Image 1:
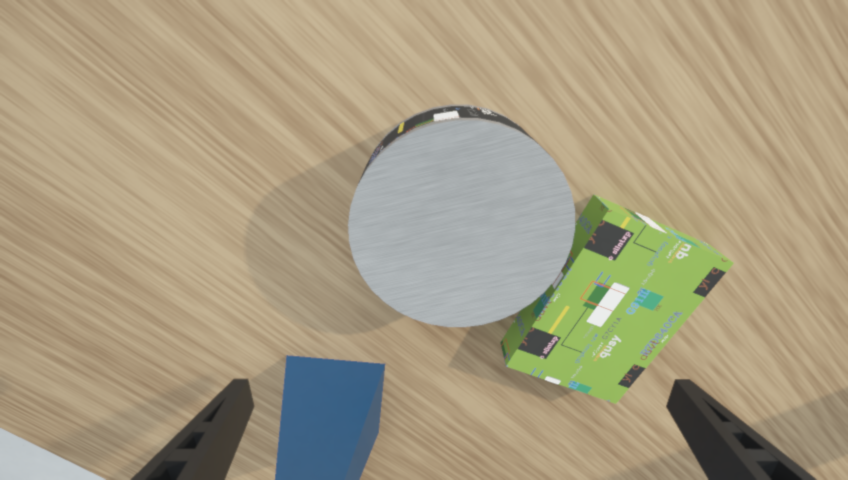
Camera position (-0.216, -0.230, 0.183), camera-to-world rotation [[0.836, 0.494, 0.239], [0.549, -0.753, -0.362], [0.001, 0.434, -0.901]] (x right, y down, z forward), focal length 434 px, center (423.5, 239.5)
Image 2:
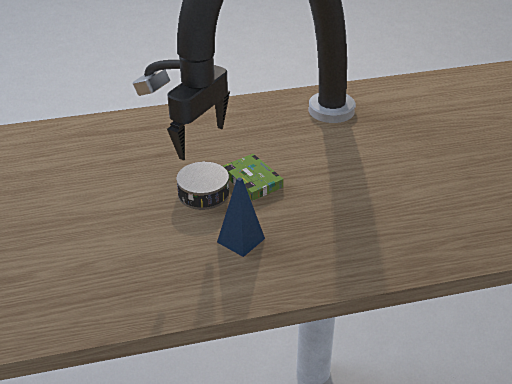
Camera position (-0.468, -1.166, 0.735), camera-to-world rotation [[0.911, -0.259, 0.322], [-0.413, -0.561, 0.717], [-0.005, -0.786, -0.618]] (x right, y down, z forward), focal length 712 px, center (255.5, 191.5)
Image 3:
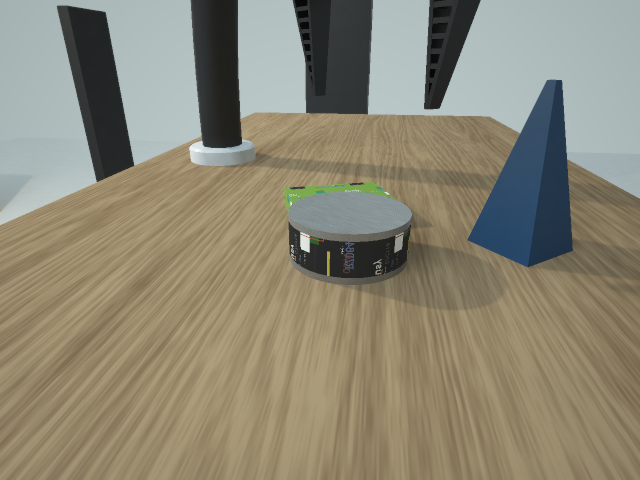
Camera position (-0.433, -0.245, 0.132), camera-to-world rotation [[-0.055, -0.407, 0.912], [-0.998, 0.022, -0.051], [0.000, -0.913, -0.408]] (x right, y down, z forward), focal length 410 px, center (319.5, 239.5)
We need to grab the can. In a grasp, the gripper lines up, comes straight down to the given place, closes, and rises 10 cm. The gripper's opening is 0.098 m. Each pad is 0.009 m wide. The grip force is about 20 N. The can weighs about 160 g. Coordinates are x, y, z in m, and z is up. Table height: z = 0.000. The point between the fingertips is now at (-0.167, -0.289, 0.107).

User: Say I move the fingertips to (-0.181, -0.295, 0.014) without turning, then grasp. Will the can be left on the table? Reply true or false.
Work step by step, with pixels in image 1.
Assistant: Open fingertips: (294, 223) and (524, 224)
Their height above the table: 0.014 m
Way in: a finger hits the can at (534, 256).
Answer: true

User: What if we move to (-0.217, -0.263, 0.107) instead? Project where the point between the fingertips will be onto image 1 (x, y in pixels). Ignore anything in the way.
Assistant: (321, 191)

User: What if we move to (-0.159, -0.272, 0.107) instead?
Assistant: (537, 358)

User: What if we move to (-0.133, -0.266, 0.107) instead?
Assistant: (639, 390)

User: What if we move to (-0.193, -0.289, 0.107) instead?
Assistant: (362, 343)

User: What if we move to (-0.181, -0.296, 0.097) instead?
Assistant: (398, 358)

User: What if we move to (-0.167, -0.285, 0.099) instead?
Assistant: (468, 357)

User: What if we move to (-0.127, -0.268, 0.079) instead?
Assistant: (605, 332)

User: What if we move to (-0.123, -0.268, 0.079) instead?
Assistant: (615, 336)
